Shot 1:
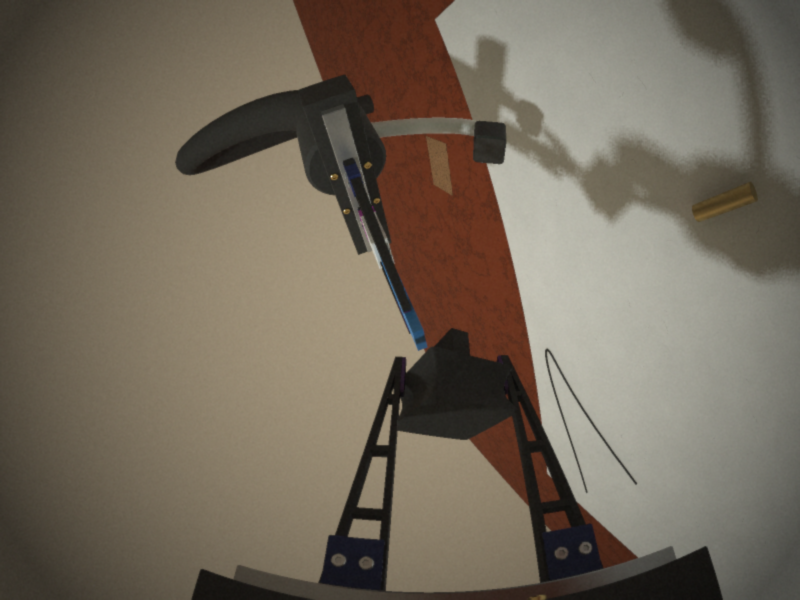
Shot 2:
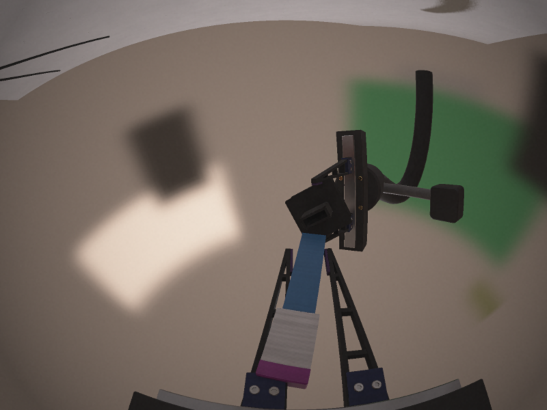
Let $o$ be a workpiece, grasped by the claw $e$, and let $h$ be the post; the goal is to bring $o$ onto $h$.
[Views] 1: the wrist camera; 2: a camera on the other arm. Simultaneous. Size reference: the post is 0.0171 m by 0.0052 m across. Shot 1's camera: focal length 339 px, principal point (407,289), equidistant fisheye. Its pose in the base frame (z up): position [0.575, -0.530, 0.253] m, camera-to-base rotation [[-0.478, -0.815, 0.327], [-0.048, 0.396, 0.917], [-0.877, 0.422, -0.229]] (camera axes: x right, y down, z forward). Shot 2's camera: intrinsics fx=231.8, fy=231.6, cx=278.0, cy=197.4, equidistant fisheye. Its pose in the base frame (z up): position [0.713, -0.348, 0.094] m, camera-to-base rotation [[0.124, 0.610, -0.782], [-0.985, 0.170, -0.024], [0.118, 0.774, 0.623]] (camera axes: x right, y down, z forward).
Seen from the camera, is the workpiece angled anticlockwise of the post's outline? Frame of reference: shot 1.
No
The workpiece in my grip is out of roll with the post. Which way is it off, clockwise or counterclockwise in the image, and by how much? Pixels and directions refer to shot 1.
Clockwise, by 33.7°.
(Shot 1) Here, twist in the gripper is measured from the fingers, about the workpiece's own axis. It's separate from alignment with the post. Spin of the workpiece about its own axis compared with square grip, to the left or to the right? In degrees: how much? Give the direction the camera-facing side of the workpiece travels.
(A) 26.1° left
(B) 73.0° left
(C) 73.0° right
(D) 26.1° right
D
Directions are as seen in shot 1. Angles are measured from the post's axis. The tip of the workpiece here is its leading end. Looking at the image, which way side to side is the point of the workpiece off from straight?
Right
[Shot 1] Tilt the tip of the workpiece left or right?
Left
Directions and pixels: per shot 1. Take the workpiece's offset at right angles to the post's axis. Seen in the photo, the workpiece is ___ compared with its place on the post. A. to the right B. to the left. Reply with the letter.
A
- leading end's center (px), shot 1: (448,341)
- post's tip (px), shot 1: (420,340)
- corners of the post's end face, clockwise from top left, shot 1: (412,333), (423,329), (427,347), (418,351)
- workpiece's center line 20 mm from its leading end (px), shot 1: (450,378)
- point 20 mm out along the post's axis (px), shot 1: (435,374)
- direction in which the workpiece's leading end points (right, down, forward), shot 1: [0.03, -0.74, 0.67]
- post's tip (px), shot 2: (313,236)
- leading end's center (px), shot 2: (315,218)
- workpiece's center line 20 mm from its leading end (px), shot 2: (318,211)
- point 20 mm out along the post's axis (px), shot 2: (316,220)
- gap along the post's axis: 6.0 mm
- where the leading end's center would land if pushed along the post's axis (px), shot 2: (314,223)
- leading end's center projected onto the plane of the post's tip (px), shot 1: (444,331)
